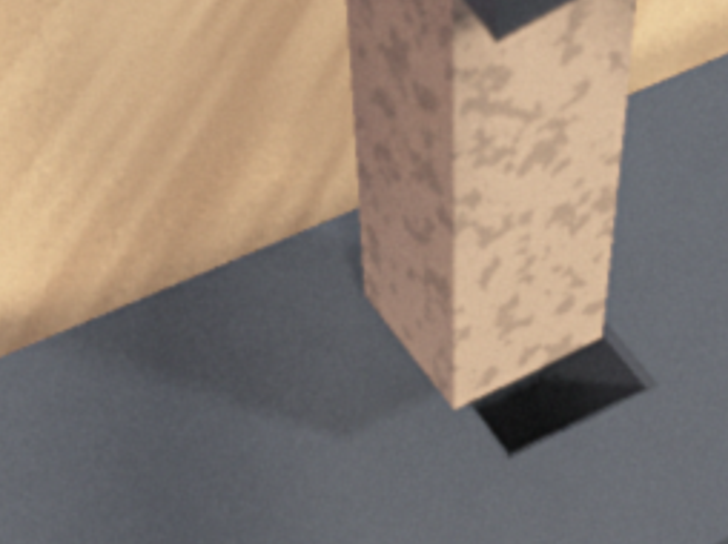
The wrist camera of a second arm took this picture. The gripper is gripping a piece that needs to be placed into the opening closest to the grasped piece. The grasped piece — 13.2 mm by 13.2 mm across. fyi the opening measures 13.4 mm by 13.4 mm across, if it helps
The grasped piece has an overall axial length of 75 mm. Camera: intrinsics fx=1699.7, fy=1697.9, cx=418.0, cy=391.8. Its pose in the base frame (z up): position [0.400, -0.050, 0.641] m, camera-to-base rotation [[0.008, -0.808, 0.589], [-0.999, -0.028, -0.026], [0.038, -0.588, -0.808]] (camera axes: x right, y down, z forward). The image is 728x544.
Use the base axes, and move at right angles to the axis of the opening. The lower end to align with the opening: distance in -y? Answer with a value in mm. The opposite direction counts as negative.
4.8
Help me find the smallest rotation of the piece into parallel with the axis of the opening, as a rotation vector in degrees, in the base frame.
[3, -1, 0]
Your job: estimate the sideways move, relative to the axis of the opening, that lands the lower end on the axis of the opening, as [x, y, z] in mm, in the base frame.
[2.3, -4.8, 0.0]
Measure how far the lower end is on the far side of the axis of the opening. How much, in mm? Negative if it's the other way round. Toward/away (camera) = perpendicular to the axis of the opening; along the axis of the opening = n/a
-2.9
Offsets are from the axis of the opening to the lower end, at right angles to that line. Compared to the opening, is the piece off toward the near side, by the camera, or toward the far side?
Toward the near side, 2.9 mm.
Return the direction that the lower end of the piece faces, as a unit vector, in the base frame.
[-0.03, -0.06, -1.00]
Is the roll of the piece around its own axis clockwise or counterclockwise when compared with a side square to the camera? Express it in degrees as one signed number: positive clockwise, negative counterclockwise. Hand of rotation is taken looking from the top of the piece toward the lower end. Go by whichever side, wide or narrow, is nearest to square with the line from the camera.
-33
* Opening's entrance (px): (533,357)
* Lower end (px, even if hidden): (481,318)
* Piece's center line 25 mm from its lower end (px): (486,73)
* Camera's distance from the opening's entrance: 13.9 cm
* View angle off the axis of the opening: 38°
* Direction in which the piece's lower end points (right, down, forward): [0.02, 0.61, 0.79]
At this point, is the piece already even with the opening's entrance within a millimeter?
No
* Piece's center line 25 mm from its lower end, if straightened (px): (507,80)
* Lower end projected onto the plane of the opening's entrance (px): (475,379)
